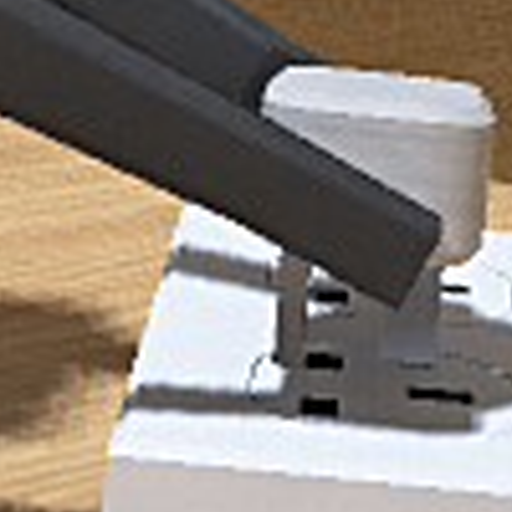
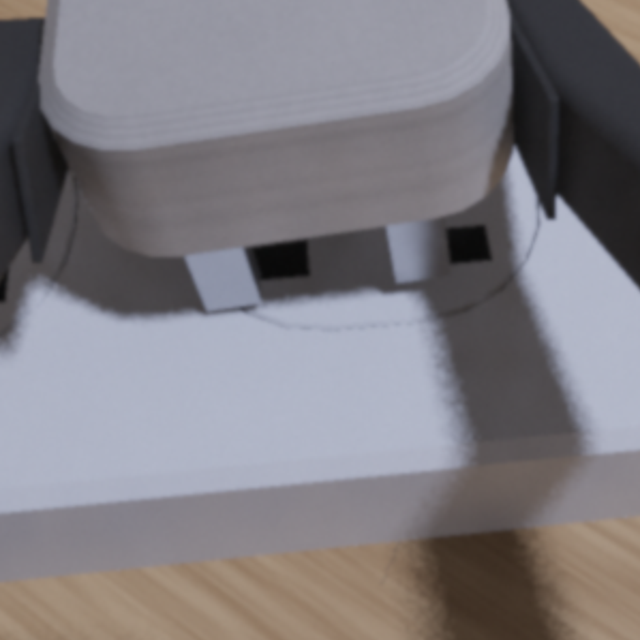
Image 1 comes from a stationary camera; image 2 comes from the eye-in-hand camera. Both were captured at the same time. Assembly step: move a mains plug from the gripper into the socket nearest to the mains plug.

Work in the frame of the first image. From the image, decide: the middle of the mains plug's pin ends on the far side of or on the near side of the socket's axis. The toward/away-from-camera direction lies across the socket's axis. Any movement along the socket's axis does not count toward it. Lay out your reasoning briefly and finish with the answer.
The first image: lower end at [354, 358], socket at [388, 390]
The second image: lower end at [322, 213], socket at [360, 189]
Let g be the gap along the axis, d the offset away from the first image's camera, and s the offset to the right in the first image
s ≈ -5.2 mm
In the first image it looks 4.0 mm out along the axis: 0.96 g + 0.29 d = 4.0
In the second image it looks -4.7 mm across the axis (right is positive): -1.0 d - 0.08 s = -4.7
Solving: g = 2.6 mm, d = 5.1 mm
Answer: Far side
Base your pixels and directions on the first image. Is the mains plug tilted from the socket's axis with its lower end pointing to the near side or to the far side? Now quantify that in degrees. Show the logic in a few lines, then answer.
If it were straight, the mains plug would be seen about 74° from end-on
It's seen about 80° from end-on
Its top leans 80 - 74 = 6° to the far side, so its lower end points to the near side
Answer: 6 deg to the near side
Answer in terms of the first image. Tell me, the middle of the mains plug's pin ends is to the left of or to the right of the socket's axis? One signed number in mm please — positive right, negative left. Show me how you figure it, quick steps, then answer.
Lower end at [354, 358], socket at [388, 390]
Gap along the axis ≈ 2.6 mm
Pushed straight in, it lands at [352, 376]
Its miss has a component of 36.4 px left
Scale that way ≈ 7.02 px/mm
Offset = 36.4 / 7.02 = 5.2 mm
Answer: -5.2
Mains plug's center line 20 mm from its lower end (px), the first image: [368, 218]
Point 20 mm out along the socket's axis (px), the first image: [400, 252]
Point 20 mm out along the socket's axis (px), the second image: [360, 85]
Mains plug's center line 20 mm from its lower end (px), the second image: [296, 109]
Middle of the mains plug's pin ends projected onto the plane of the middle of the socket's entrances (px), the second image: [322, 226]
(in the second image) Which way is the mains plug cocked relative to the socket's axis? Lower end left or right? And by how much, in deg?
7 deg right
